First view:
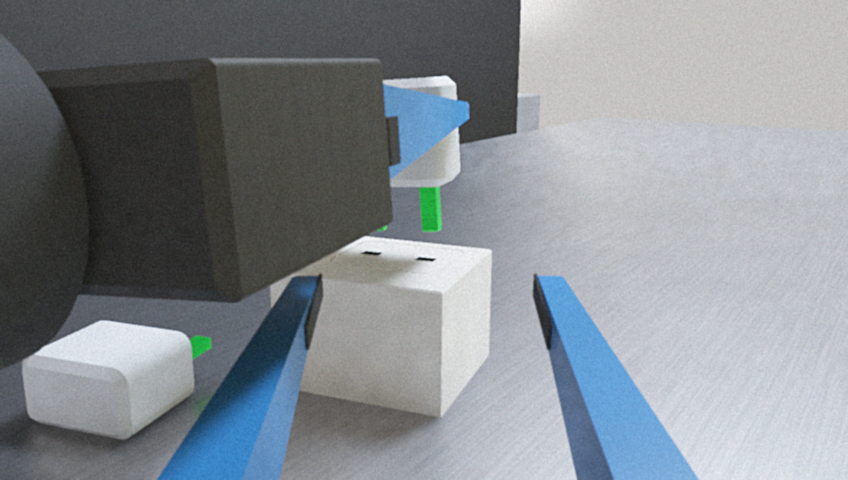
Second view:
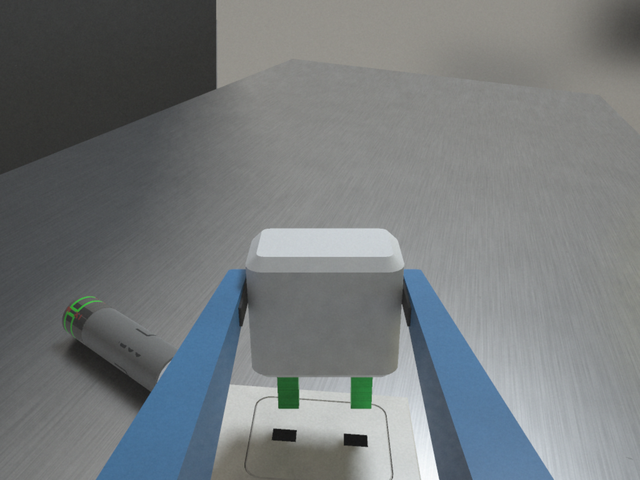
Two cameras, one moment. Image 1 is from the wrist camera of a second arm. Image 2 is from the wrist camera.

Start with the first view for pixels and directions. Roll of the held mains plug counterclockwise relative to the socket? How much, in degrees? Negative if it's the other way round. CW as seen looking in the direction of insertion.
0.9

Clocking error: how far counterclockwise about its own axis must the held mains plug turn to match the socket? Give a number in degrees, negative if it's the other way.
-0.9

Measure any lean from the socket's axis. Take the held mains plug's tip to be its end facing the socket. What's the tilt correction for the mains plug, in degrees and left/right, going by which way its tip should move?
3.8° left

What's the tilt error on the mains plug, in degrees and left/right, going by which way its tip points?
3.8° right

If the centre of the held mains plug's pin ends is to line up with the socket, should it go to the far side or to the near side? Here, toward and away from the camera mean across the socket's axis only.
near side

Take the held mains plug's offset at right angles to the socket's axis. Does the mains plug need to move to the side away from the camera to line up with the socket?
No

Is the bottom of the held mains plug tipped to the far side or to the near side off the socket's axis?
near side

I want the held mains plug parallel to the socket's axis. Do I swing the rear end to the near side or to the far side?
near side

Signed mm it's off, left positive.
-2 mm

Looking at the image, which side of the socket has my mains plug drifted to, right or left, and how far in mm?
Right, 2 mm
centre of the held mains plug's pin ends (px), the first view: [404, 230]
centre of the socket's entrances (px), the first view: [398, 256]
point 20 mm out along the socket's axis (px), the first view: [398, 203]
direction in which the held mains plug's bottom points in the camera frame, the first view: [0.06, 0.98, 0.21]
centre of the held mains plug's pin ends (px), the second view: [324, 405]
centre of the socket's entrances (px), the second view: [320, 437]
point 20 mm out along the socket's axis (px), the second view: [325, 385]
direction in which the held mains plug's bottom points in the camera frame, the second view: [0.00, 0.91, 0.41]
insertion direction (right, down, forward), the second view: [-0.08, 0.90, 0.42]
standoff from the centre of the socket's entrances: 0.009 m
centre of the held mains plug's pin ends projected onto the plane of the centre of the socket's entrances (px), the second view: [322, 428]
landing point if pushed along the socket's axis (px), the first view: [404, 253]
